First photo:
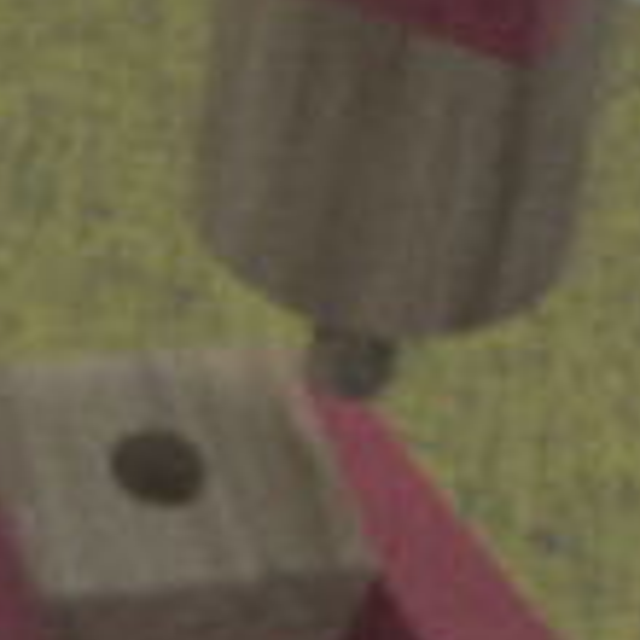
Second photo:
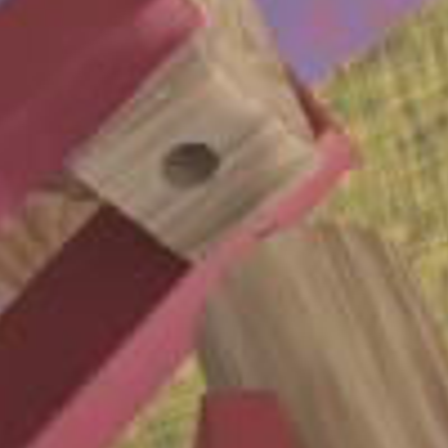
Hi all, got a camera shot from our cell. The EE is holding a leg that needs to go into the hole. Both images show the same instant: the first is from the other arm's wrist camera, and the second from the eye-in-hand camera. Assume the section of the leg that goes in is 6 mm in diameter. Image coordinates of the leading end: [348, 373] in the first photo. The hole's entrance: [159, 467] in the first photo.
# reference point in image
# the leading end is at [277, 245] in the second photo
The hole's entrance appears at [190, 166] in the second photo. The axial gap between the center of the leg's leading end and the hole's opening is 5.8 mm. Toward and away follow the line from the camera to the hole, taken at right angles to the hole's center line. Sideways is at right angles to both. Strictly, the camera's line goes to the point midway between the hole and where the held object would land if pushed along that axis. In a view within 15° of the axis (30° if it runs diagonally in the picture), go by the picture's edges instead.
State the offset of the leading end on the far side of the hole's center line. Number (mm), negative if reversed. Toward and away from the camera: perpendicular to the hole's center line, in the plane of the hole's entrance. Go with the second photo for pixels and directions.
10.1
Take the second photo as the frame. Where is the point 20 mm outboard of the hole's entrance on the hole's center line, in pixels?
[230, 291]
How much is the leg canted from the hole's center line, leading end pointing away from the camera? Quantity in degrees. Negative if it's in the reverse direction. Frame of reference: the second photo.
8
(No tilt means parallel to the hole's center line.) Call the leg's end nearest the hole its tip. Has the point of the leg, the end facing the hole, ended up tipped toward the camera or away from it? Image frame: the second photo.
Away from it
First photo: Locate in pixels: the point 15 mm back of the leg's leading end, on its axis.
[386, 183]
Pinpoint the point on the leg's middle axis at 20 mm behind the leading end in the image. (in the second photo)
[323, 356]
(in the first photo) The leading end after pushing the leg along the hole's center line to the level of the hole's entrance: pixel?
[322, 435]
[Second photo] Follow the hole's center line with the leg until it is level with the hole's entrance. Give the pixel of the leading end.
[264, 211]
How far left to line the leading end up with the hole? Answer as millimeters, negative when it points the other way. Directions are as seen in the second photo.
6.1
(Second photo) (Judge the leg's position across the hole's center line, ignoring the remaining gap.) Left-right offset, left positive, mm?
-6.1 mm
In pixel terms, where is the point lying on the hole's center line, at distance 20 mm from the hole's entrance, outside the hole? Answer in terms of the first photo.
[242, 232]
